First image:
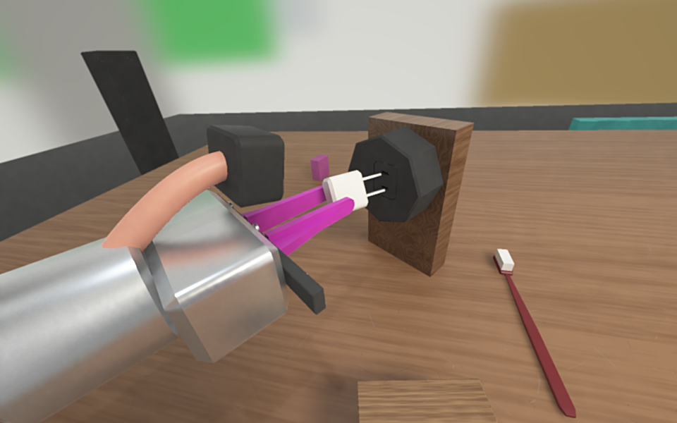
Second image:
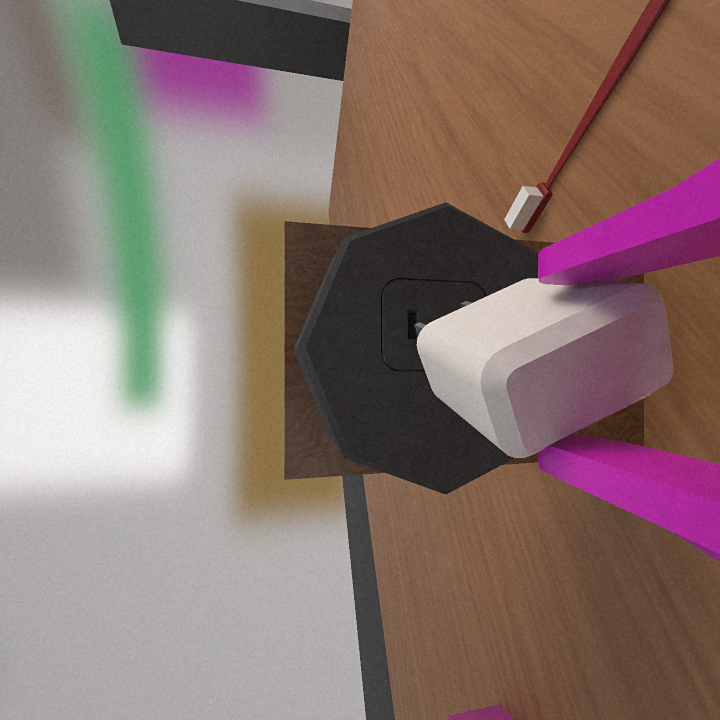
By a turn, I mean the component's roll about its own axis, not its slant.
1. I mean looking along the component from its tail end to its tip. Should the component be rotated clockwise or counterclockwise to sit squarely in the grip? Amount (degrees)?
clockwise, 25.4°
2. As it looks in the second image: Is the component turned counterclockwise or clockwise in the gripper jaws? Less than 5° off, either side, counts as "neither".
counterclockwise
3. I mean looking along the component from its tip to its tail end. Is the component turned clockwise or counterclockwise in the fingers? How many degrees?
clockwise, 25.4°
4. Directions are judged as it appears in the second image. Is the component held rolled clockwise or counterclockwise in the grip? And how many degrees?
counterclockwise, 25.4°
